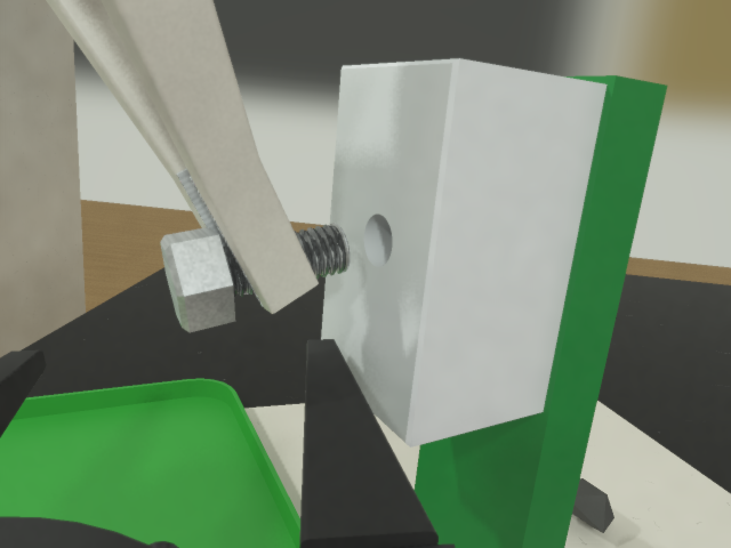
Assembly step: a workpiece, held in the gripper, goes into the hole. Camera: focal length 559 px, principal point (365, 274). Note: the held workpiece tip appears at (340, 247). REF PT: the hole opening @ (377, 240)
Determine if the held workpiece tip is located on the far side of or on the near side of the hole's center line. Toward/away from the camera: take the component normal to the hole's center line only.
far side
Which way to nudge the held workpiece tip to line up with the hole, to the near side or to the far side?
near side
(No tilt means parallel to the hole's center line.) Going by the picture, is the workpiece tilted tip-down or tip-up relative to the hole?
tip-up
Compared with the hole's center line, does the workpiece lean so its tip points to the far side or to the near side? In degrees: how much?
near side, 8°
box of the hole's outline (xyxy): [364, 214, 392, 267]
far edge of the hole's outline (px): (364, 241)
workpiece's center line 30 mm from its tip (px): (210, 275)
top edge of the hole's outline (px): (376, 214)
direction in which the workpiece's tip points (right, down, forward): [0.90, -0.22, 0.38]
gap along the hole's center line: 10 mm
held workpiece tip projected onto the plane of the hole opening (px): (375, 246)
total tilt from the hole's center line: 12°
